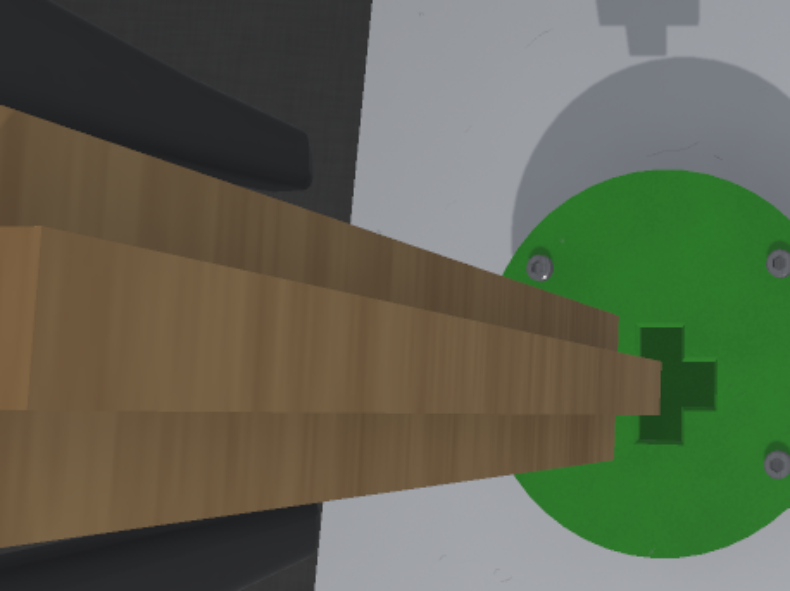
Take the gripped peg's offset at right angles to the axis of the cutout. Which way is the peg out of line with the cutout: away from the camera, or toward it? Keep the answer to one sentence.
It is out of line toward the camera.
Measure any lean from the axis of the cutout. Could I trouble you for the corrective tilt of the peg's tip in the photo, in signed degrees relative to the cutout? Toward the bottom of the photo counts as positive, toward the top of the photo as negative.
-3°
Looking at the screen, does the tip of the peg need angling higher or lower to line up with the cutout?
Higher
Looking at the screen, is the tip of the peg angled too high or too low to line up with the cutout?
Too low
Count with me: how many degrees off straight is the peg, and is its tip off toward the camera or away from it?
3 degrees, away from the camera.
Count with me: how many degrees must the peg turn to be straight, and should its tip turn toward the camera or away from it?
3 degrees, toward the camera.
